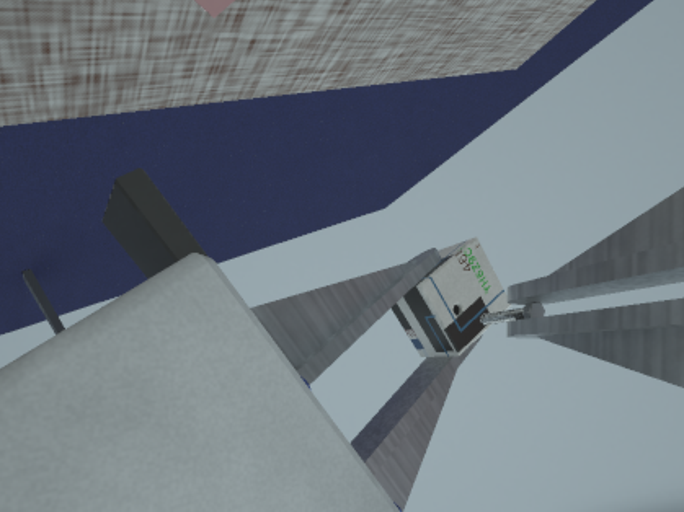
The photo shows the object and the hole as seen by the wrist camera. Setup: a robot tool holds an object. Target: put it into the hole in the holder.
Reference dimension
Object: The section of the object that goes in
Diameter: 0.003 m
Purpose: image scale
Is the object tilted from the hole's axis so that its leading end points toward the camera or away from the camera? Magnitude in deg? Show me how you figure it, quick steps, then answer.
Leading end at [484, 319]
10 mm back along its center line: [511, 315]
If it were straight, that would be at [513, 316]
The difference has a component of 1.8 px toward the camera
At about 2.91 px/mm, that's 1.8 / 2.91 = 0.6 mm
Its tail end leans asin(0.6 / 10) = 3° that way, so its leading end points away from the camera
So: Away, 3°

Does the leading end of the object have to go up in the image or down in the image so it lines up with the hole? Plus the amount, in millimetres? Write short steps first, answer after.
Leading end at [484, 319], hole at [458, 309]
Gap along the axis ≈ 8.7 mm
Pushed straight in, it lands at [462, 322]
Its miss has a component of 12.8 px down in the image
Scale that way ≈ 3.54 px/mm
Offset = 12.8 / 3.54 = 3.6 mm
So: Up, 3.6 mm

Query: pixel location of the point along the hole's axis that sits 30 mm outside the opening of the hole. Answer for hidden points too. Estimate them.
[548, 295]
